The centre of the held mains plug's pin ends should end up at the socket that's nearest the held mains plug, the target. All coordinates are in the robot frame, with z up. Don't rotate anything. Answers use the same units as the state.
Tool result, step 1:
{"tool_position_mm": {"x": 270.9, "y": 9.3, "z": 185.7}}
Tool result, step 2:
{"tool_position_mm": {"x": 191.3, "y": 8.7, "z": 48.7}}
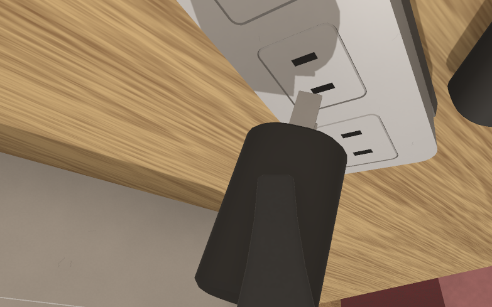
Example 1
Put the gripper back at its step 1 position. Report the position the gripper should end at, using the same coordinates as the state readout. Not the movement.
{"x": 270.9, "y": 9.3, "z": 185.7}

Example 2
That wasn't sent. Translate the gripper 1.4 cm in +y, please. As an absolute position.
{"x": 191.3, "y": 22.7, "z": 48.7}
